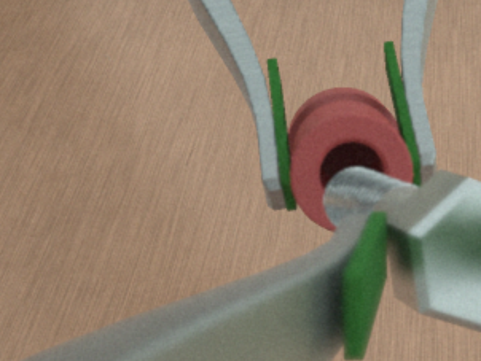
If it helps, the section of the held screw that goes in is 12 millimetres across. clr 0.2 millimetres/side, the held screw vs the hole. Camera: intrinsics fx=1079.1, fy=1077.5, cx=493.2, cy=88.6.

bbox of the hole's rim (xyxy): [319, 142, 384, 206]
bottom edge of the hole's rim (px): (352, 206)
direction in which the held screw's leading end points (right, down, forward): [-0.42, -0.05, 0.91]
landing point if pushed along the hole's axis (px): (351, 188)
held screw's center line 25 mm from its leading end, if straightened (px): (361, 225)
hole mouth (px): (352, 174)

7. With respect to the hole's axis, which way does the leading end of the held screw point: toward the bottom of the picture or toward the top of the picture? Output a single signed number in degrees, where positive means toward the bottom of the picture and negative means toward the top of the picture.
1

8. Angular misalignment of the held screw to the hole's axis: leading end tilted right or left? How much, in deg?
left, 15 deg

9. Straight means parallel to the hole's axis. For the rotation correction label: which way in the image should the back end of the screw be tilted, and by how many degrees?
Left, 15°

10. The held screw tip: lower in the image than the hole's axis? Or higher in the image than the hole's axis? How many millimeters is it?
lower, 3 mm

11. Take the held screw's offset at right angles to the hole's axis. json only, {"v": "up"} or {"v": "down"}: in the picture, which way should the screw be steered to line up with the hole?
{"v": "up"}
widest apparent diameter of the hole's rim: 66 px
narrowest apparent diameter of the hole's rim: 64 px
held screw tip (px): (354, 198)
